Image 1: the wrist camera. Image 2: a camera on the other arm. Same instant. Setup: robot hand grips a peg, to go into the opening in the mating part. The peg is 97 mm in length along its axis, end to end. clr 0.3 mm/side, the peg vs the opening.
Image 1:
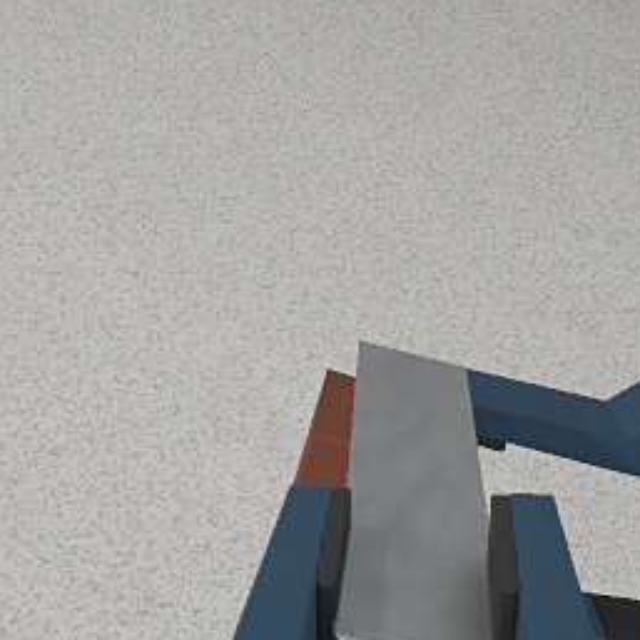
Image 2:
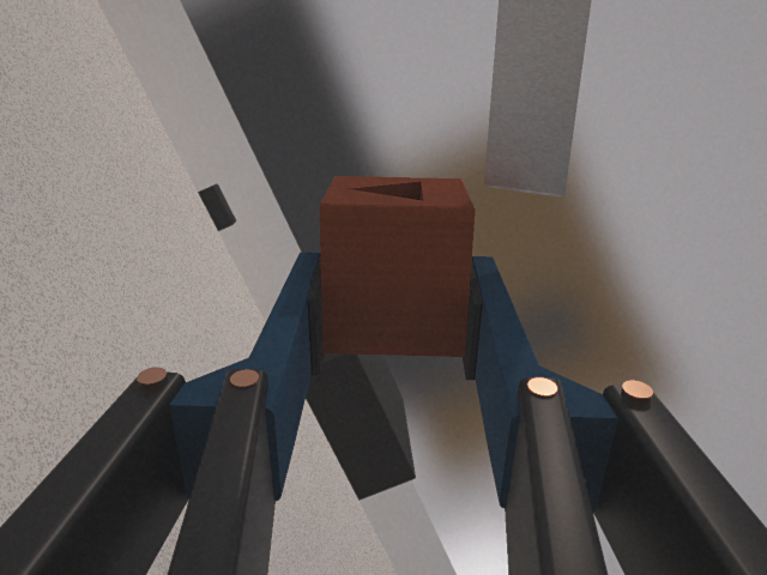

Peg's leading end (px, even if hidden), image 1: x=404, y=381
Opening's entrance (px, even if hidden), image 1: x=365, y=536
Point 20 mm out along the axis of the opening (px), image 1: x=360, y=588
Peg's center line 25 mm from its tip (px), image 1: x=405, y=436
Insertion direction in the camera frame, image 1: [0.03, -0.47, 0.88]
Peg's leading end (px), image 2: x=529, y=187
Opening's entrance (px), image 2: x=397, y=190
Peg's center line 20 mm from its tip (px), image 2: x=539, y=100
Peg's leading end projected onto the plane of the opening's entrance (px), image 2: x=529, y=190
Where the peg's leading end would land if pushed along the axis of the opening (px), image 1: x=404, y=379

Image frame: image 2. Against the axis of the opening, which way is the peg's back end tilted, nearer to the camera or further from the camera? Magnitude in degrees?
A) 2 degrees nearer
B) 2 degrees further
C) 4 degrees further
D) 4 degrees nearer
A

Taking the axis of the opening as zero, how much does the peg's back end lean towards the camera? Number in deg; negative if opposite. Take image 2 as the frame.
2

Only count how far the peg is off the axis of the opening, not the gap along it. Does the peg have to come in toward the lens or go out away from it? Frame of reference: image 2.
in

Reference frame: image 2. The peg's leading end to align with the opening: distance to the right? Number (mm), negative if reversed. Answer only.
-31

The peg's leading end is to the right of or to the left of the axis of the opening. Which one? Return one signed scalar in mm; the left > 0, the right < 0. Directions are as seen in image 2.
-31

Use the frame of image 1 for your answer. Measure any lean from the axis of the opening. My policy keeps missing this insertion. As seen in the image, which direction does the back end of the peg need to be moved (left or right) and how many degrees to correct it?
Left, 2 degrees
